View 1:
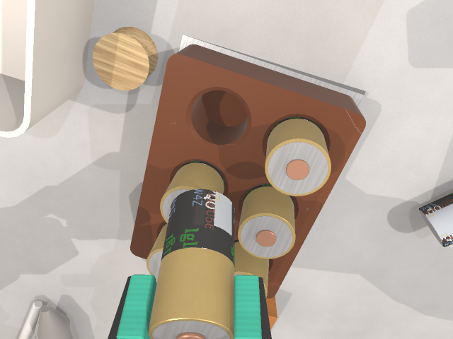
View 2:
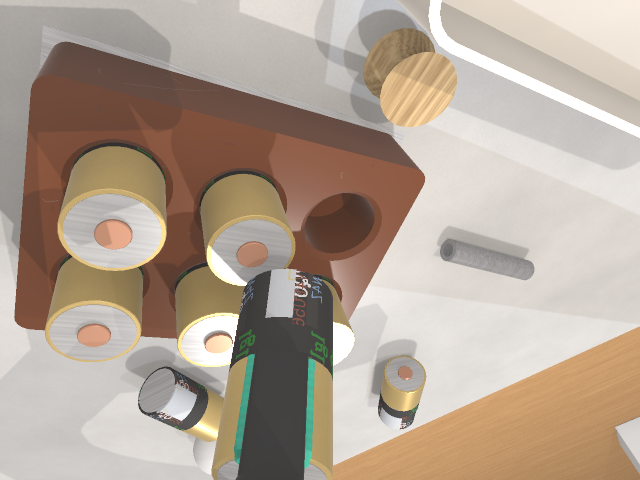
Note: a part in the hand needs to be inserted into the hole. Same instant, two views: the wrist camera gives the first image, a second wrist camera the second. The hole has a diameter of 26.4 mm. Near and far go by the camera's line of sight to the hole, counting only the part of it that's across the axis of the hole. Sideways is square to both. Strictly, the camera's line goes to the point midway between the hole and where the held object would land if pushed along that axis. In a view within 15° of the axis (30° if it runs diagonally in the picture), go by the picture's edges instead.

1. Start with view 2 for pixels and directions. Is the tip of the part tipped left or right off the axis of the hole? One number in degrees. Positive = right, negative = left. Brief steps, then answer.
Tip at x=288, y=298
10 mm back along its center line: x=285, y=326
If it were straight, that would be at x=295, y=323
The difference has a component of 10.6 px left
At about 3.66 px/mm, that's 10.6 / 3.66 = 2.9 mm
Its rear end leans asin(2.9 / 10) = 17° that way, so its tip points right
=> 17
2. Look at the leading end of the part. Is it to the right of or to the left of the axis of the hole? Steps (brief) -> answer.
Tip at x=288, y=298, hole at x=341, y=227
Gap along the axis ≈ 33.8 mm
Pushed straight in, it lands at x=267, y=230
Its miss has a component of 69.9 px left
Scale that way ≈ 2.86 px/mm
Offset = 69.9 / 2.86 = 24.4 mm
=> Left
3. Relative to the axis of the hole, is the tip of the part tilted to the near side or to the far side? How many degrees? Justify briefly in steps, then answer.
Tip at x=288, y=298
10 mm back along its center line: x=285, y=326
If it were straight, that would be at x=295, y=323
The difference has a component of 0.3 px to the far side
At about 2.47 px/mm, that's 0.3 / 2.47 = 0.1 mm
Its rear end leans asin(0.1 / 10) = 1° that way, so its tip points to the near side
=> Near side, 1 degree
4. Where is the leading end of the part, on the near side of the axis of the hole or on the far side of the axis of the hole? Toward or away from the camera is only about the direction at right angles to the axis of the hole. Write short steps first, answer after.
View 2: tip at x=288, y=298, hole at x=341, y=227
View 1: tip at x=202, y=210, hole at x=218, y=120
Let g be the gap along the axis, d the offset away from view 2's camera, and s the offset to the right in view 2
s ≈ -24.4 mm
In view 2 it looks 11.3 mm out along the axis: 0.64 g + 0.76 d + 0.08 s = 11.3
In view 1 it looks 35.5 mm out along the axis: 0.37 g - 0.68 d - 0.63 s = 35.5
Solving: g = 33.9 mm, d = -11.1 mm
=> Near side
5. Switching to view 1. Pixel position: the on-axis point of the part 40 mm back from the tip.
x=194, y=305
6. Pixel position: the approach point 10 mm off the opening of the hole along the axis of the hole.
x=214, y=127
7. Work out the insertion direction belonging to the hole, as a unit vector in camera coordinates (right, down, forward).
[0.14, -0.46, 0.87]
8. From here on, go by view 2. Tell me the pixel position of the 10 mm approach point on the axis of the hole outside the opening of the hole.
x=350, y=244
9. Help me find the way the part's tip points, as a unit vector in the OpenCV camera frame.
[0.02, -0.68, 0.73]
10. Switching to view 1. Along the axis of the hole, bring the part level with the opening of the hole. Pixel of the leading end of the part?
x=216, y=171
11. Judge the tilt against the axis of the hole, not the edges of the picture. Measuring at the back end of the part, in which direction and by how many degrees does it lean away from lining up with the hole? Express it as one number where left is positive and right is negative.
-12°
